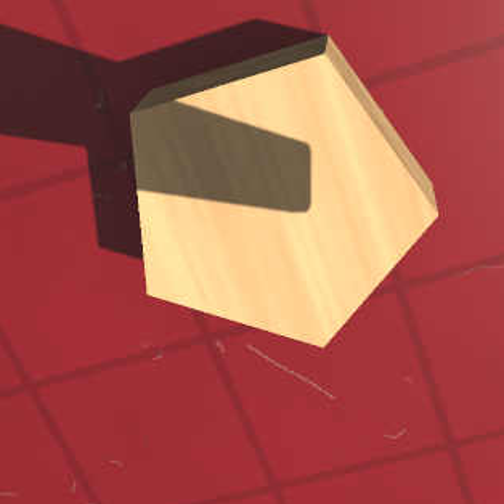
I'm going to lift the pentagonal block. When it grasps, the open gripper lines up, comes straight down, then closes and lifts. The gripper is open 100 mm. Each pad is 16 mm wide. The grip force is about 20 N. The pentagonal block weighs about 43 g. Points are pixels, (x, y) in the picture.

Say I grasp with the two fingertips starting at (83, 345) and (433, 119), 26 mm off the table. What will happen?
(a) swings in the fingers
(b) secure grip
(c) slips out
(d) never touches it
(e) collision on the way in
d
